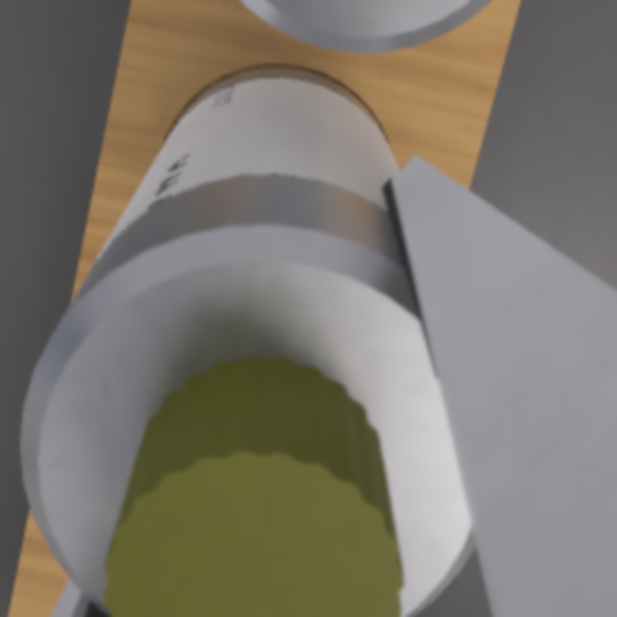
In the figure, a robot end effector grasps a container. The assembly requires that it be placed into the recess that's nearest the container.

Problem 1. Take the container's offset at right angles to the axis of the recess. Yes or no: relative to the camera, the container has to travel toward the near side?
No
